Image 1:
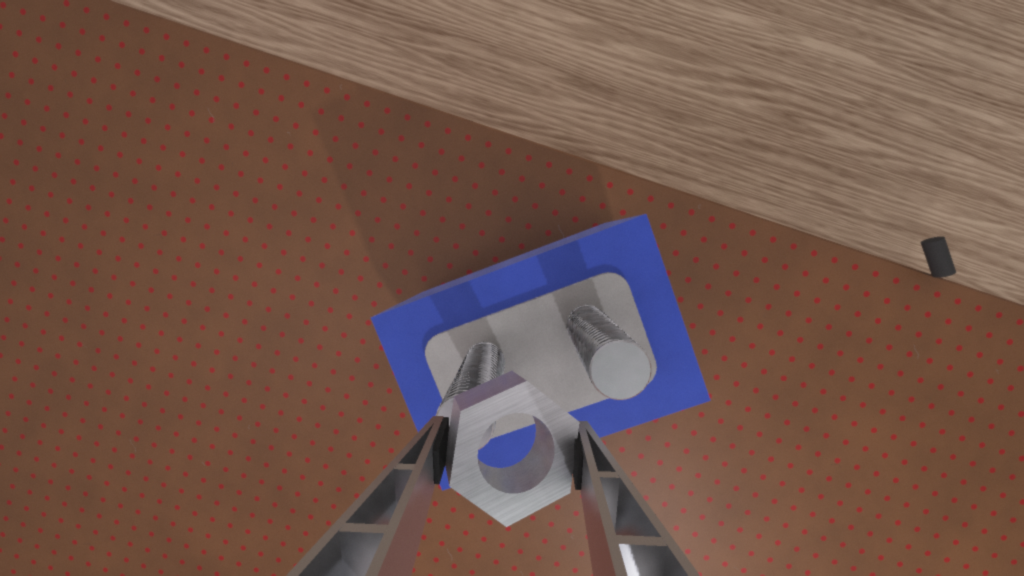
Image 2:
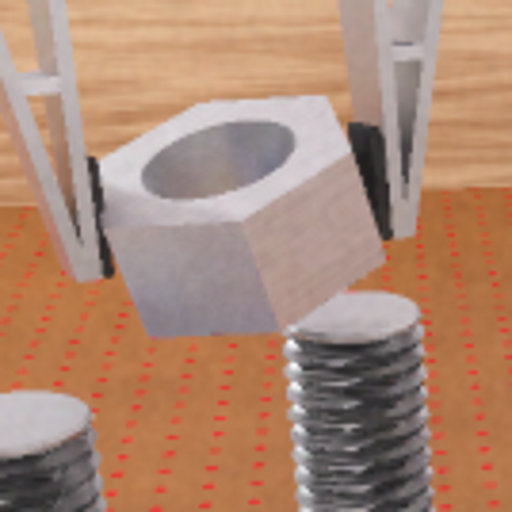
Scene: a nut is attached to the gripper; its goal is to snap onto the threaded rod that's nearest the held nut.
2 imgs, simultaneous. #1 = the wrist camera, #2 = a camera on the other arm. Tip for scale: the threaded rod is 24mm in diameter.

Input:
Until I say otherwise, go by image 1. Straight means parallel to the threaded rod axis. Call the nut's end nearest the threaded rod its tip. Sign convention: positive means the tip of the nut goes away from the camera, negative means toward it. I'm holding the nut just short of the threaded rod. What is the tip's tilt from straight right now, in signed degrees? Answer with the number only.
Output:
12

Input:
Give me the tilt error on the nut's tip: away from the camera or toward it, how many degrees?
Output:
Away from the camera, 12°

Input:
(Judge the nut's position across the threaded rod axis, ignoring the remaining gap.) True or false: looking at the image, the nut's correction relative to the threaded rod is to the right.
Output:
False

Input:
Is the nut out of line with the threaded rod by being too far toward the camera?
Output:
Yes

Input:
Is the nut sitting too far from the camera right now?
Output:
No

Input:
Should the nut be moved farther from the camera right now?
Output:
Yes

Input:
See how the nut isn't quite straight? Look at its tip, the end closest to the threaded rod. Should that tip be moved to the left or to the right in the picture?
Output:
Right

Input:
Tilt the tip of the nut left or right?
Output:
Right

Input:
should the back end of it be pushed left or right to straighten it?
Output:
left
